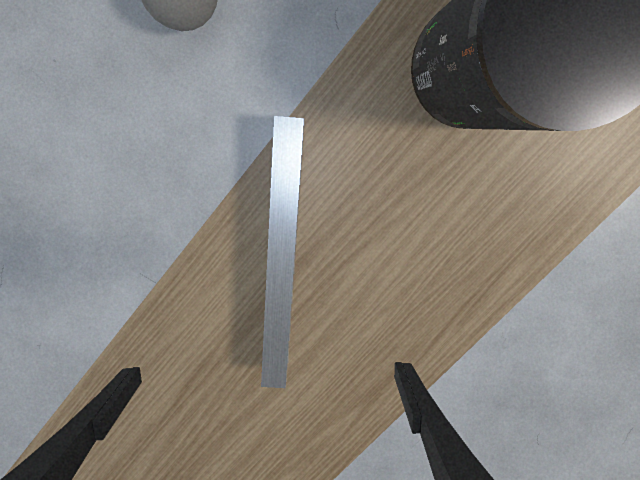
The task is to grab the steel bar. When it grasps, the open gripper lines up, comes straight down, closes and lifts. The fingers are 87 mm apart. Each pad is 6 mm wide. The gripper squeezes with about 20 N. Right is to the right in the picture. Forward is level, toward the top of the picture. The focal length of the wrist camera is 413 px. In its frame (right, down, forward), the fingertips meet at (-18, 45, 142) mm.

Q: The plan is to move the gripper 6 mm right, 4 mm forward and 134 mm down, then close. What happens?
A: It's held firmly, and lifts cleanly.

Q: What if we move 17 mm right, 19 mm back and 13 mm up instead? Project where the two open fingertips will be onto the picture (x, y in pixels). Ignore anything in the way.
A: (184, 448) and (449, 442)
